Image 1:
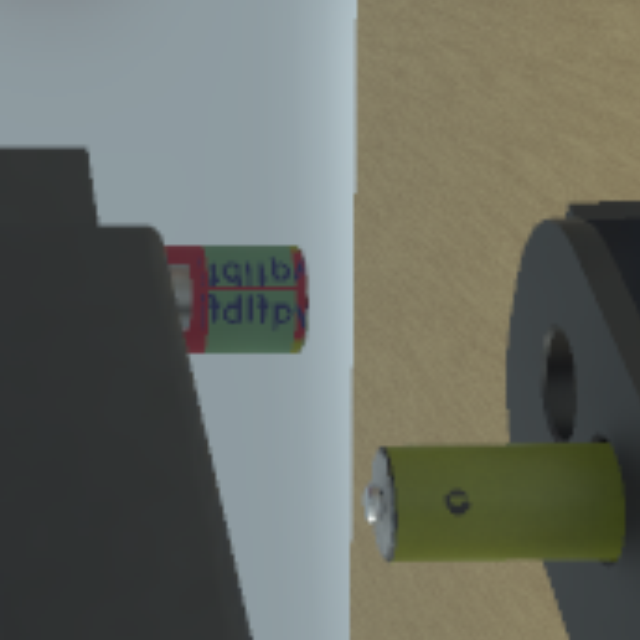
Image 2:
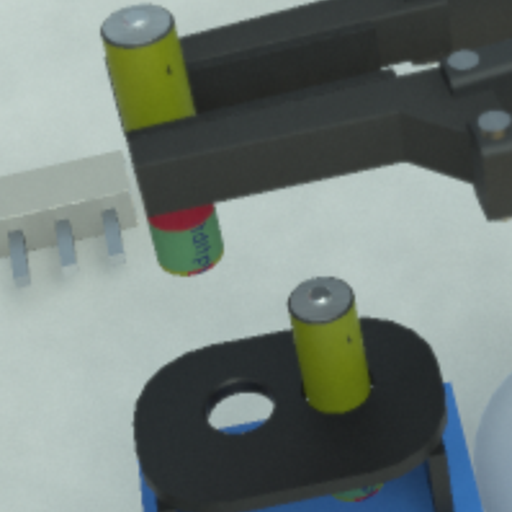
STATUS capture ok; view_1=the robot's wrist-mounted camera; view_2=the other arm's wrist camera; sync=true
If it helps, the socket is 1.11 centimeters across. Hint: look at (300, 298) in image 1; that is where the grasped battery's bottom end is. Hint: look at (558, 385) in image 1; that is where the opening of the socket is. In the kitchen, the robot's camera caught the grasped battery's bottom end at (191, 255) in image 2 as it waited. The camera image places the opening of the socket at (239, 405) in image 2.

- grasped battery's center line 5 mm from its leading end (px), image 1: (248, 299)
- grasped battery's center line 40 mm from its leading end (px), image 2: (142, 47)

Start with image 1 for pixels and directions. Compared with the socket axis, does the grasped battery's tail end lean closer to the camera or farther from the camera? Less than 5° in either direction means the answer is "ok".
ok

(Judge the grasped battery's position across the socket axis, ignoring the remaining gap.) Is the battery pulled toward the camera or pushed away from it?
pulled

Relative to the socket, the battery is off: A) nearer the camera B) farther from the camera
A
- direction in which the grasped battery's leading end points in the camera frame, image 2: [0.06, 0.73, 0.68]
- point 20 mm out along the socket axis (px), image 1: (352, 388)
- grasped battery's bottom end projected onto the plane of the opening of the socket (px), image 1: (566, 293)
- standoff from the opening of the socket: 25.4 mm
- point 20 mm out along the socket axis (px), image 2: (218, 319)
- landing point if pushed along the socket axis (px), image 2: (219, 365)

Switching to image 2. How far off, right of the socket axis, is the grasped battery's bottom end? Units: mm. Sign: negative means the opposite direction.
-1.6

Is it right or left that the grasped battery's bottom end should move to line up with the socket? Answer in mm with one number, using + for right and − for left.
+1.6

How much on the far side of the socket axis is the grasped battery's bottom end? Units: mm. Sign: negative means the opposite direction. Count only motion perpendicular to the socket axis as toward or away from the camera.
+9.6

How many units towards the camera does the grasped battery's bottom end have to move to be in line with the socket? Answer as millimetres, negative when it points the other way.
+9.6
